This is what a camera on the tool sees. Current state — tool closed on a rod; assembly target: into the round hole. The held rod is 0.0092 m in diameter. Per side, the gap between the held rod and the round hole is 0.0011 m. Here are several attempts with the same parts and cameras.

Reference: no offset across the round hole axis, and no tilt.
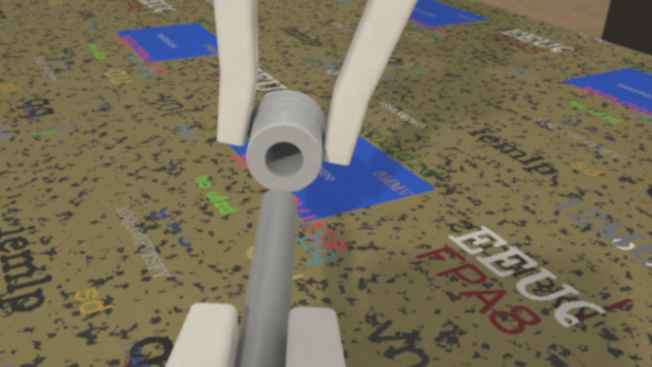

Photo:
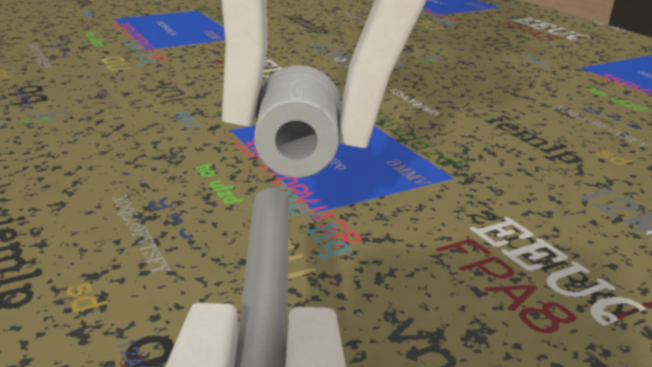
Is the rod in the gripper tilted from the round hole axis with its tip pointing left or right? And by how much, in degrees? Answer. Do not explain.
2° left
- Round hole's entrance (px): (296, 140)
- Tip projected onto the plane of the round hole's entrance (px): (274, 180)

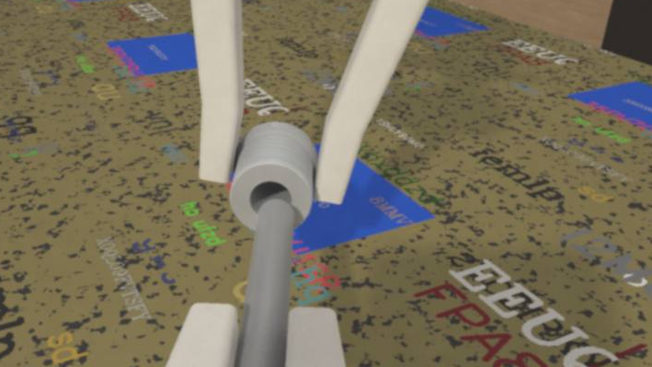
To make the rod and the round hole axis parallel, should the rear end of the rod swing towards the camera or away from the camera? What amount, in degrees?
3° away
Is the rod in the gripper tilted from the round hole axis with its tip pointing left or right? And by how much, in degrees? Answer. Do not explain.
0°
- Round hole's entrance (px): (270, 200)
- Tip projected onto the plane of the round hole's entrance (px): (277, 200)

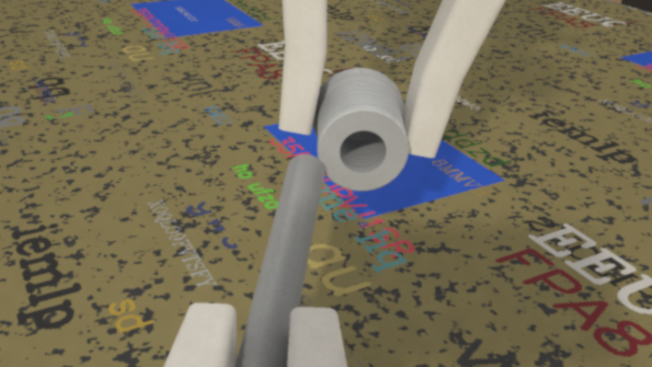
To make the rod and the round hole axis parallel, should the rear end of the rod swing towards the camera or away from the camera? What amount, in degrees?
9° towards
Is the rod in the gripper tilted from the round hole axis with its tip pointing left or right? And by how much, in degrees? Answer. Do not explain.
7° right
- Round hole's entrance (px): (363, 152)
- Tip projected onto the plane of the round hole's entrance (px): (306, 167)
